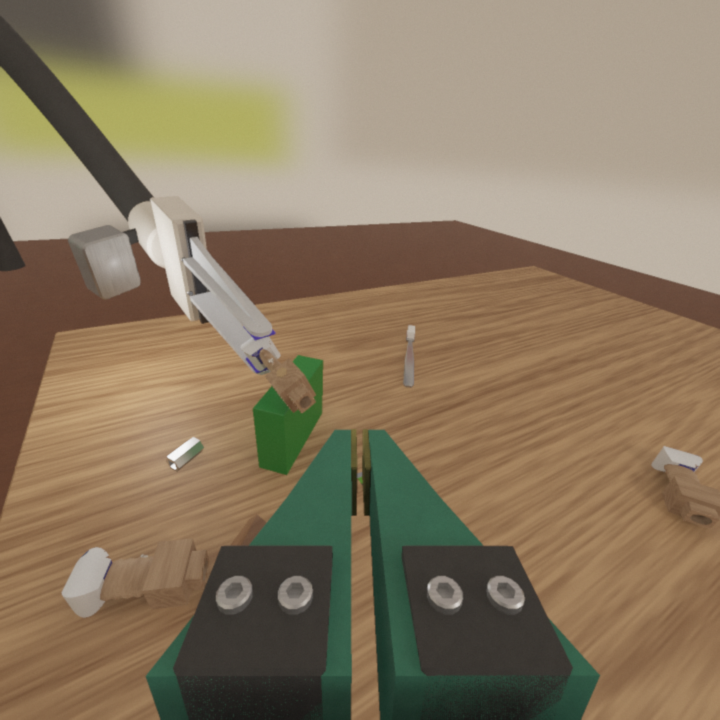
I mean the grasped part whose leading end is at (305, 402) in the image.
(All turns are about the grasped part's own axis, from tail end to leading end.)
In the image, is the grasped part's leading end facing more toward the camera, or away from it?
toward
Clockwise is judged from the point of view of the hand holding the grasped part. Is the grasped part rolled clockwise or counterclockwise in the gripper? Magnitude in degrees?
24 degrees clockwise
